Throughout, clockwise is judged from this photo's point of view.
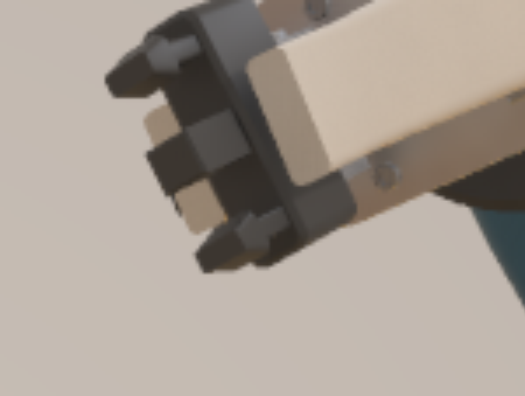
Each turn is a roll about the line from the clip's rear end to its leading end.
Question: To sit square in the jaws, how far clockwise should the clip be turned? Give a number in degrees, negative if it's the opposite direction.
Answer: 5
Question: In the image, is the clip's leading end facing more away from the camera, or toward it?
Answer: Toward
